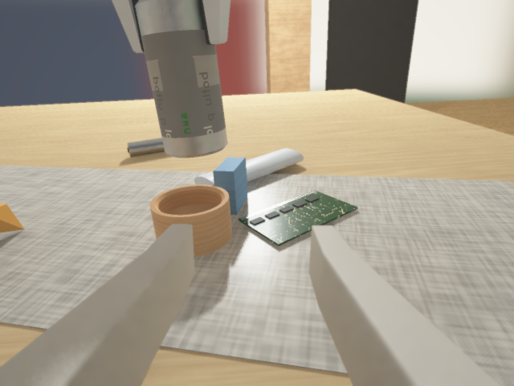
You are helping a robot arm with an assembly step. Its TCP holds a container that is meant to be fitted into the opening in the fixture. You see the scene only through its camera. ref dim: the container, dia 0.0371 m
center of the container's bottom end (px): (197, 149)
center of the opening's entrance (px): (190, 198)
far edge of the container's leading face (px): (195, 143)
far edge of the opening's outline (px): (189, 187)
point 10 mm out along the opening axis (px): (188, 184)
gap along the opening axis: 34.4 mm
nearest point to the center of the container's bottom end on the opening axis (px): (183, 147)
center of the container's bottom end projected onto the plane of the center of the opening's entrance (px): (203, 202)
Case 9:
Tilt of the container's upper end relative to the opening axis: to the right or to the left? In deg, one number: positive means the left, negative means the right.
2
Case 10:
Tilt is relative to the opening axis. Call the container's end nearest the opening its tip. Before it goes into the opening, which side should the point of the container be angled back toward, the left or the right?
It should be angled back toward the left.
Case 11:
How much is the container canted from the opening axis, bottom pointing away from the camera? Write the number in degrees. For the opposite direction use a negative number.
-1
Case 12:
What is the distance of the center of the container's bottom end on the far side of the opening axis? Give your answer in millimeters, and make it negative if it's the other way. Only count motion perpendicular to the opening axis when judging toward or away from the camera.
-7.7
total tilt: 3 deg
